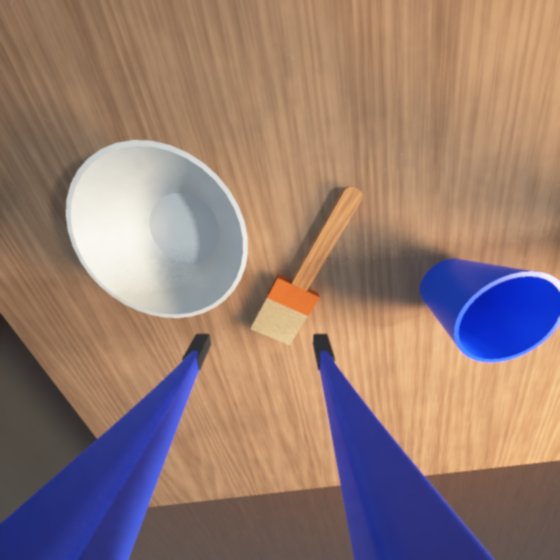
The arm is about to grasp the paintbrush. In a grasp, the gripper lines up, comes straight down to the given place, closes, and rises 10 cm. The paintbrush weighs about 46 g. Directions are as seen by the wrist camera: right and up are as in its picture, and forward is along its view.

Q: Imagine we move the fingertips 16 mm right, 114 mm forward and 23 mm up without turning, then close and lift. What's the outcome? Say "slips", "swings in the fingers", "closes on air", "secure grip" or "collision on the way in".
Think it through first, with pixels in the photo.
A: Open fingertips: (258, 288) and (312, 288)
Their height above the table: 18 mm
Way in: clear.
Between the pads: nothing. They close 5 mm short of it.
Answer: closes on air
